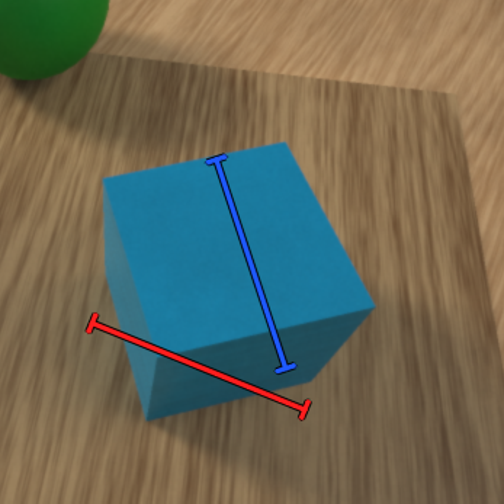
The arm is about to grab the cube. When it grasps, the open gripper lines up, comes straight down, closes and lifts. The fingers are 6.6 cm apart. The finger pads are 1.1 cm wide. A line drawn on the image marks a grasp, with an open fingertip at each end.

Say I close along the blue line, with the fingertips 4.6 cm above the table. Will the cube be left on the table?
No
